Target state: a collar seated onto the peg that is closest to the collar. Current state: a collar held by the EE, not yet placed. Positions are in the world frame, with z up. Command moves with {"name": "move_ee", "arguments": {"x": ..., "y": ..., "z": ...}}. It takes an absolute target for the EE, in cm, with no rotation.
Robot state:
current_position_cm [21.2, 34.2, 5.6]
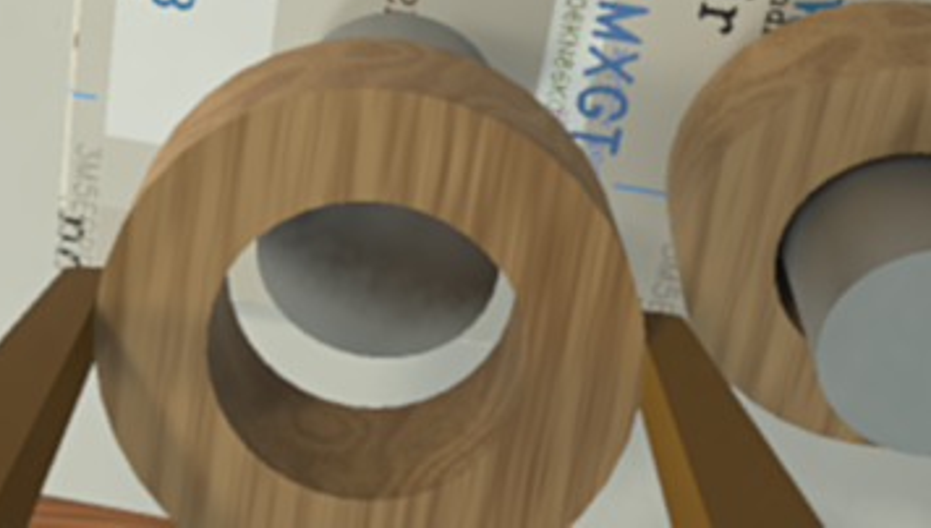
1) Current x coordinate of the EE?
21.2 cm
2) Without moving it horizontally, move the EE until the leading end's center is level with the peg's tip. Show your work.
Now at [21.2, 34.2, 5.6]
Move by [0.0, 0.0, -0.5]
x: 21.2 + 0.0 = 21.2
y: 34.2 + 0.0 = 34.2
z: 5.6 - 0.5 = 5.1
Answer: {"name": "move_ee", "arguments": {"x": 21.2, "y": 34.2, "z": 5.1}}
